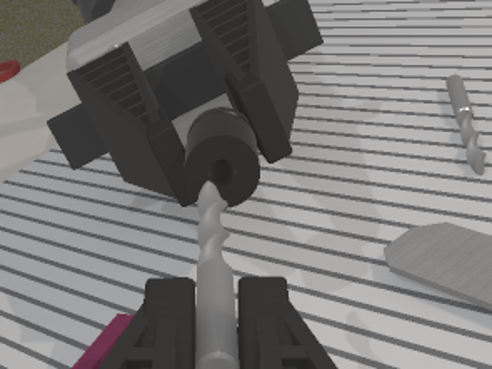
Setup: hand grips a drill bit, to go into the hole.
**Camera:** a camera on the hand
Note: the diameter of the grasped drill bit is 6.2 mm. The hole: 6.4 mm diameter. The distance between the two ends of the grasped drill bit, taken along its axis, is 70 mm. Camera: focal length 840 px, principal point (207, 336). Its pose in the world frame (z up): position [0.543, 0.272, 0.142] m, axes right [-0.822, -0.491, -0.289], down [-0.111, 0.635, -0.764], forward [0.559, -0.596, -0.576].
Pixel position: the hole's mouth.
(222, 172)
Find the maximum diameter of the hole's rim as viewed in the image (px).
27 px
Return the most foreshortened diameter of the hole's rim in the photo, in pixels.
26 px
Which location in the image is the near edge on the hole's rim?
(222, 159)
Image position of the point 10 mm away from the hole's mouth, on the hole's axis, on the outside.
(222, 188)
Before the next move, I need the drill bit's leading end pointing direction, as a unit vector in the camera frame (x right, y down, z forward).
[-0.01, -0.50, 0.87]
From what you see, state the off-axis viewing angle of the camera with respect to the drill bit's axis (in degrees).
20°
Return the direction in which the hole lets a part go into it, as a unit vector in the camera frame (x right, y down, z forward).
[0.00, -0.51, 0.86]
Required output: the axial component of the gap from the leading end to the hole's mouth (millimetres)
22 mm
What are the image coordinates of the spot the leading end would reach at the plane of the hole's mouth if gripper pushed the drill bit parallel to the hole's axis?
(212, 160)
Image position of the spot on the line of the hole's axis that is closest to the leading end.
(223, 208)
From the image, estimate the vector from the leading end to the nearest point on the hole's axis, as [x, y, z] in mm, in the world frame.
[-1.4, -0.4, -3.6]
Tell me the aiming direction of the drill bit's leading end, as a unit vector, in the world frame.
[0.54, -0.83, -0.12]
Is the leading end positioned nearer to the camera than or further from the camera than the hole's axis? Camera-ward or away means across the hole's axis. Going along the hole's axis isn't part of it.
Nearer
